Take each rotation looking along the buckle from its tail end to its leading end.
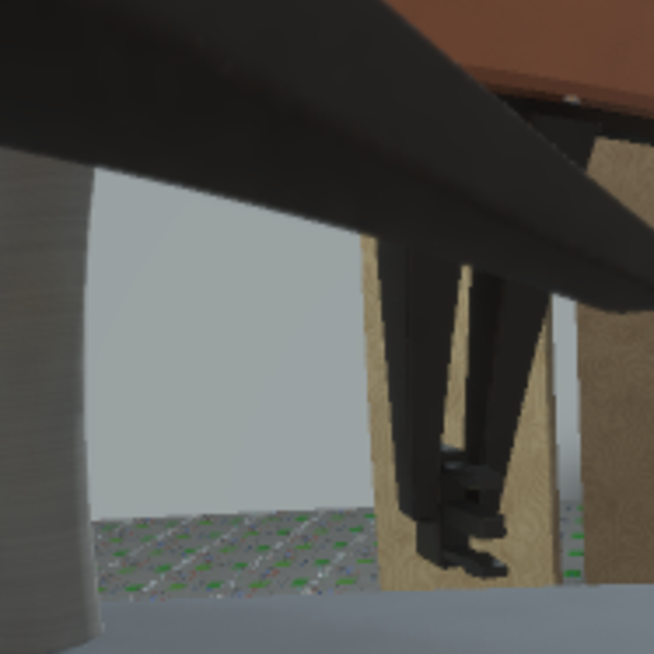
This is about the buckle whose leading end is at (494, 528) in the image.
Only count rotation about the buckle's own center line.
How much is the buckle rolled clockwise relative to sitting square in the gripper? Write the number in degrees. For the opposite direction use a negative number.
+6
